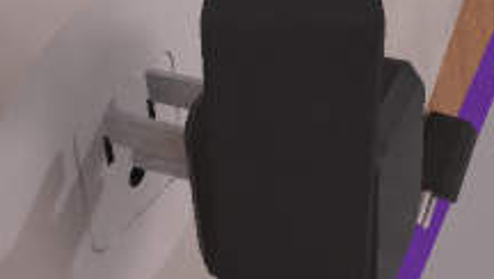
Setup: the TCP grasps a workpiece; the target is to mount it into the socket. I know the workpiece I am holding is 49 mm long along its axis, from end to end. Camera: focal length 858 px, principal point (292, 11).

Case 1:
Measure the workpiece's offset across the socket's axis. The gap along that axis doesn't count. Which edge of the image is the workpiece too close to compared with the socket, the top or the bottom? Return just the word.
top

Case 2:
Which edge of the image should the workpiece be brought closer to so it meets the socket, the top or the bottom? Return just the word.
bottom

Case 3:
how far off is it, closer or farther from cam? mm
closer, 11 mm

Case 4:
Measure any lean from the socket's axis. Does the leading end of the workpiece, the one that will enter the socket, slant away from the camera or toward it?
toward

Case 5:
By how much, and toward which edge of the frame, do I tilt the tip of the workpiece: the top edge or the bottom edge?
5° toward the top edge
